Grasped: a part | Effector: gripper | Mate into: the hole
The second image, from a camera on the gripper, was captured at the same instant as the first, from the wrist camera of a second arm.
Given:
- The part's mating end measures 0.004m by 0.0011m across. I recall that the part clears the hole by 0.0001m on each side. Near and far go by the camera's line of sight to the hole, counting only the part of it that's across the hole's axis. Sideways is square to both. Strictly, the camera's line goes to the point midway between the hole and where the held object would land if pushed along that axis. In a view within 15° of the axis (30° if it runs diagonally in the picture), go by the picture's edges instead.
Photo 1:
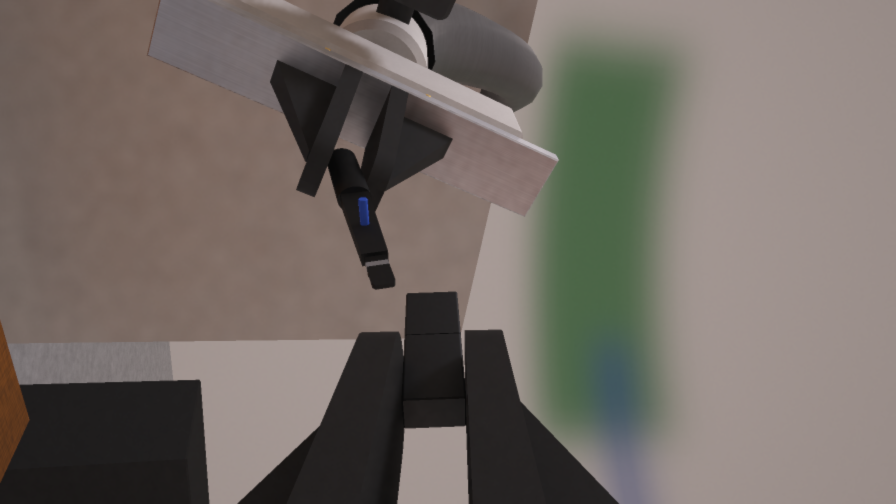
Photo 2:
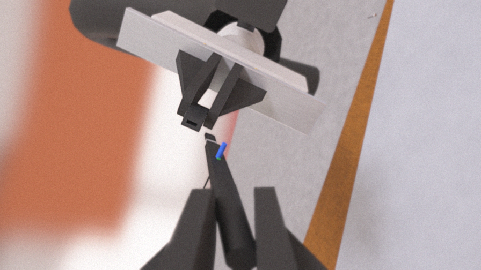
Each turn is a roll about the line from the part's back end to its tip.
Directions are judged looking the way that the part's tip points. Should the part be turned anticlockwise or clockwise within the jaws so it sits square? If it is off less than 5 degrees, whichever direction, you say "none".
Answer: Anticlockwise

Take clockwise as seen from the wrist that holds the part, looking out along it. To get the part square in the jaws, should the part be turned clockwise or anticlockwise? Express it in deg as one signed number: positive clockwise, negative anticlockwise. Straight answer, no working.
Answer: -26.8
